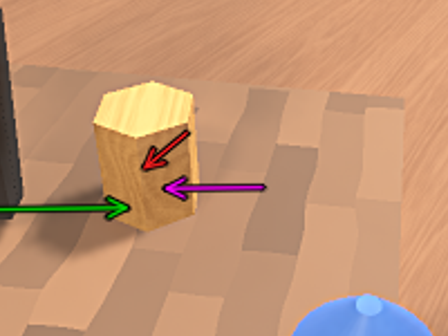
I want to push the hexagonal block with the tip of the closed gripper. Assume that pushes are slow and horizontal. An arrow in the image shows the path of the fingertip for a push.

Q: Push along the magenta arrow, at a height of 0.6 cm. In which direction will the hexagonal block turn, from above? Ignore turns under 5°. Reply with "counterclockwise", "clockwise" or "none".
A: none
